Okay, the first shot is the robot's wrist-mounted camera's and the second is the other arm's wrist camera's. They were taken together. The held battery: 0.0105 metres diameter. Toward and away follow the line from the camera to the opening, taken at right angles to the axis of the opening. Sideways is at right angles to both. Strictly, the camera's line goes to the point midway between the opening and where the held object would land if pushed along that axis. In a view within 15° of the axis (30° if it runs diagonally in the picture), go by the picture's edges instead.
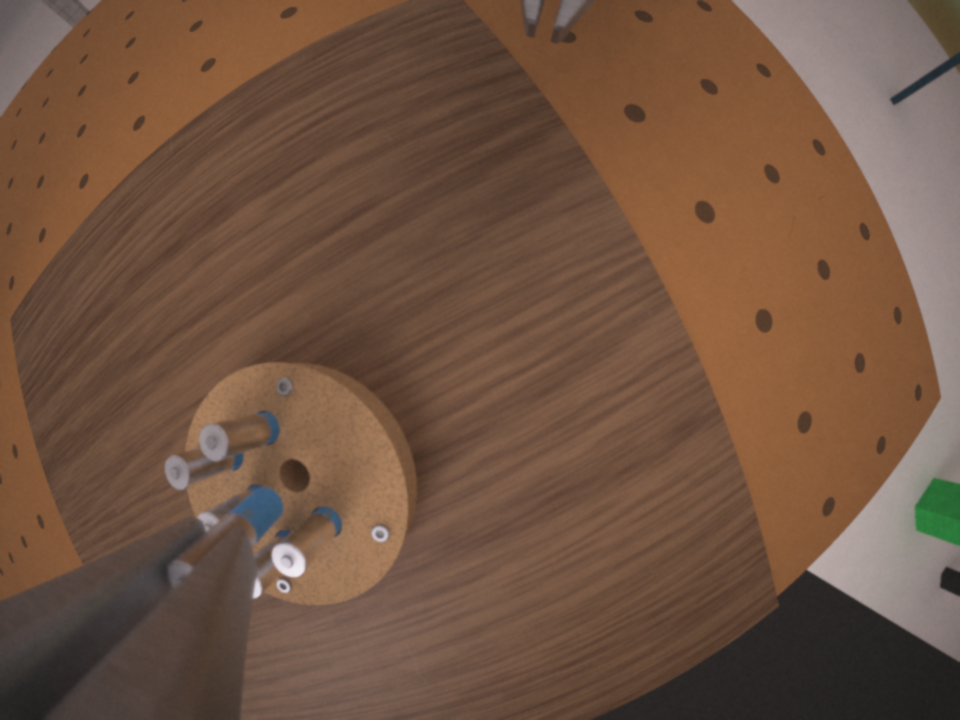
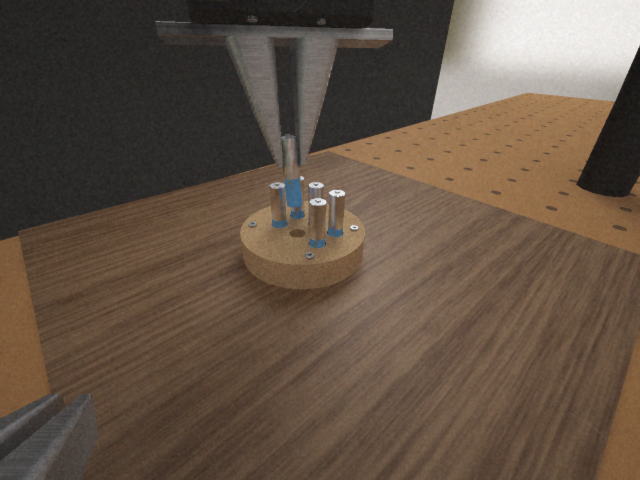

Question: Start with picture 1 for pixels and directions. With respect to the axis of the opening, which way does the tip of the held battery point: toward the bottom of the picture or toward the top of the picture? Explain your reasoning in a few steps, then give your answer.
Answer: Tip at (268, 503)
10 mm back along its center line: (253, 517)
If it were straight, that would be at (251, 513)
The difference has a component of 4.2 px toward the bottom of the picture
At about 3.75 px/mm, that's 4.2 / 3.75 = 1.1 mm
Its back end leans asin(1.1 / 10) = 6° that way, so its tip points toward the top of the picture
So: up
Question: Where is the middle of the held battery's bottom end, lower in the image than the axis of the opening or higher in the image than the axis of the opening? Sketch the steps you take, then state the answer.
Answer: Tip at (268, 503), opening at (294, 475)
Gap along the axis ≈ 20.6 mm
Pushed straight in, it lands at (296, 484)
Its miss has a component of 9.0 px toward the bottom of the picture
Scale that way ≈ 3.01 px/mm
Offset = 9.0 / 3.01 = 3.0 mm
So: lower
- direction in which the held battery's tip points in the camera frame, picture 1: [-0.05, -0.08, 1.00]
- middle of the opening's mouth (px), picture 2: (297, 233)
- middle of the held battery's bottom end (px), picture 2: (295, 204)
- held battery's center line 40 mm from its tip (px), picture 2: (288, 143)
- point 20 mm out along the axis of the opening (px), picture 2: (296, 207)
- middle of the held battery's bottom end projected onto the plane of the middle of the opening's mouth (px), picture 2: (295, 231)
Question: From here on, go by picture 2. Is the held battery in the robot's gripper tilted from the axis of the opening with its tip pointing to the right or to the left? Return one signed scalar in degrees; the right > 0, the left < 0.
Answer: 4
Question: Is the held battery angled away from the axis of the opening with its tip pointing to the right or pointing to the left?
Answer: right
